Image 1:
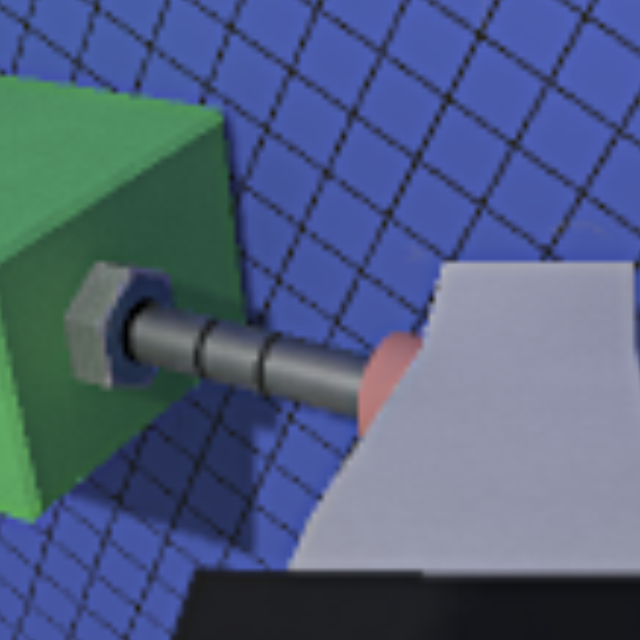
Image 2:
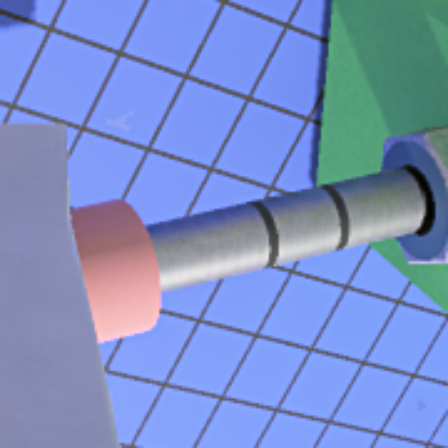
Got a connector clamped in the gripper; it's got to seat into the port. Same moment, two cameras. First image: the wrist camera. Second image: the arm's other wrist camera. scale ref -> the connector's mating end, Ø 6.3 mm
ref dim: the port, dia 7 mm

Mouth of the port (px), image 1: [141, 330]
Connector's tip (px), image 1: [143, 331]
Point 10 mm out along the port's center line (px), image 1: [218, 349]
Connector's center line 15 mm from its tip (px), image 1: [260, 360]
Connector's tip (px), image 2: [412, 198]
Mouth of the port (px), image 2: [414, 200]
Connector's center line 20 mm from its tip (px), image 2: [228, 241]
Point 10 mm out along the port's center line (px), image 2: [324, 221]
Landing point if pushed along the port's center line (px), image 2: [413, 198]
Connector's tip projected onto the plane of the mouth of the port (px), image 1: [142, 331]
